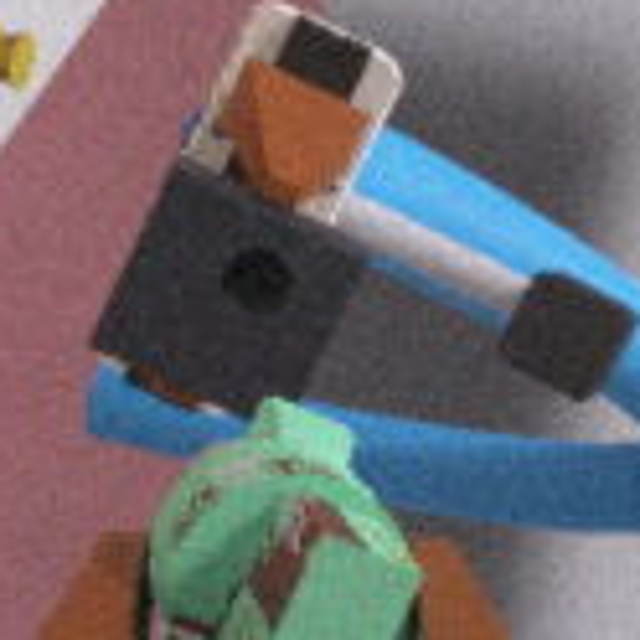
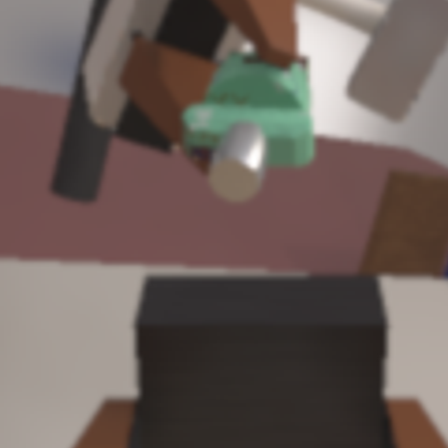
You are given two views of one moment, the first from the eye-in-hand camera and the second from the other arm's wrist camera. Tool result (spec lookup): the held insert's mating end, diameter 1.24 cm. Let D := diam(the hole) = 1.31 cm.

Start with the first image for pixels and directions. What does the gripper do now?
Tilt the held insert's back end 12° to the left and 4° toward the bottom of the picture, pivoting on its leading end. Move the held insert 0.0026 m to the right and 0.0128 m toward the top of the picture. Then guide it straight in.
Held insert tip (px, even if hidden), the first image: (226, 484)
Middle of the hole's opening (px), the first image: (257, 283)
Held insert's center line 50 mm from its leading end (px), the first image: (309, 631)
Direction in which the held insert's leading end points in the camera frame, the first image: [-0.19, -0.11, 0.98]
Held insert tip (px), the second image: (234, 180)
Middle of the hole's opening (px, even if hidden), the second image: (296, 360)
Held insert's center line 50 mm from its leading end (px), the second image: (266, 81)
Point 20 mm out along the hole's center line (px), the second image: (293, 299)
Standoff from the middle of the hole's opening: 0.0681 m
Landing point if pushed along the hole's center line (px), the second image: (221, 344)
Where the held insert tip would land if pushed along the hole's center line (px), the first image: (243, 351)
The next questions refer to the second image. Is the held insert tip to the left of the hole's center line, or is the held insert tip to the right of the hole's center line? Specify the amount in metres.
Left, 0.0127 m
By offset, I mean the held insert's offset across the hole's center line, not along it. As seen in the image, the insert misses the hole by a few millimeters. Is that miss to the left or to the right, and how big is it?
To the left, 12.7 mm
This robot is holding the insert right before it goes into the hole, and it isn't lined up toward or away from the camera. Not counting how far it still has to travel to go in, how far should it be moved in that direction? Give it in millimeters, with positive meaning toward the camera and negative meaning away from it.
-3.1 mm
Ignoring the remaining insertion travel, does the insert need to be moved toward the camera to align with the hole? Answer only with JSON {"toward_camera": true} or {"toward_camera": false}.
{"toward_camera": false}
